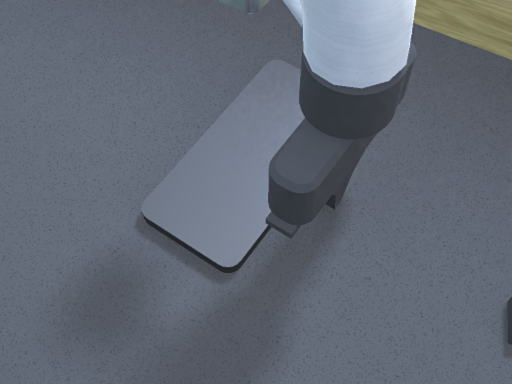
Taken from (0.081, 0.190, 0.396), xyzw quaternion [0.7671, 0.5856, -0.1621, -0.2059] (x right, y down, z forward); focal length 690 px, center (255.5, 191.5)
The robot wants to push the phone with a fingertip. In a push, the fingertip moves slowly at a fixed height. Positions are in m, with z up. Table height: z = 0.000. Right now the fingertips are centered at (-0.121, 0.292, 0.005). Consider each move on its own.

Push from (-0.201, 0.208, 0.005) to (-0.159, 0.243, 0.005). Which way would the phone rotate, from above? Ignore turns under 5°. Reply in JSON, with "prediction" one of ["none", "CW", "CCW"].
{"prediction": "CCW"}

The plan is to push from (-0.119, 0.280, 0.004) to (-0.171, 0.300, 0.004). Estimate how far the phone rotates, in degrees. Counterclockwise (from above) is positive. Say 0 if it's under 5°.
11

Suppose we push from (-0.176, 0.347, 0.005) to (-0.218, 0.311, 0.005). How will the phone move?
It slides, and turns counterclockwise by about 20° (seen from above).

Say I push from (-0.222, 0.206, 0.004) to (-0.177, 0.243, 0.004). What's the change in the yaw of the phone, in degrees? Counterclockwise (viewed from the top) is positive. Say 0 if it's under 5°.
0

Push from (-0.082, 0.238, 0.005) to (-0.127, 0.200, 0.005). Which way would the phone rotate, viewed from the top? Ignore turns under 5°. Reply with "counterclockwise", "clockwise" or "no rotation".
clockwise

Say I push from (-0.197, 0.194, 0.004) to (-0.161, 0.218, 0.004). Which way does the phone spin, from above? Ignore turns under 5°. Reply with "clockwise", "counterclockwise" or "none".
counterclockwise

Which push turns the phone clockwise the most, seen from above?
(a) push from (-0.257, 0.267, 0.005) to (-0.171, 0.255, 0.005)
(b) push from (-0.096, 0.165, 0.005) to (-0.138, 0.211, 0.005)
(a)

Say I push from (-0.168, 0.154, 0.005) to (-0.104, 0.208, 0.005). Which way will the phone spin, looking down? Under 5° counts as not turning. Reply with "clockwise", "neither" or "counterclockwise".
counterclockwise

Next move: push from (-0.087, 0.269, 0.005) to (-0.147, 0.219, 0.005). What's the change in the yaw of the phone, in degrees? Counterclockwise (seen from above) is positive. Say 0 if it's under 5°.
-27

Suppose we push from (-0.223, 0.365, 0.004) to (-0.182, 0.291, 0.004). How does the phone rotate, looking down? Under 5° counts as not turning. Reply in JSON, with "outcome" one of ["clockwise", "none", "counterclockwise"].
{"outcome": "none"}

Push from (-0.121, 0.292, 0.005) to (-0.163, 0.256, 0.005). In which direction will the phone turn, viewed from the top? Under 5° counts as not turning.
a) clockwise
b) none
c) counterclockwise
b

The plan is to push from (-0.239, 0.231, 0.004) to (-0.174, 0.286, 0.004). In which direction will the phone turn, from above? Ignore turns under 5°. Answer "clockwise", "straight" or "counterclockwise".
clockwise

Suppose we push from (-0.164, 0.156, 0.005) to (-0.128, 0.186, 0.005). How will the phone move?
It slides, and turns counterclockwise by about 15° (seen from above).
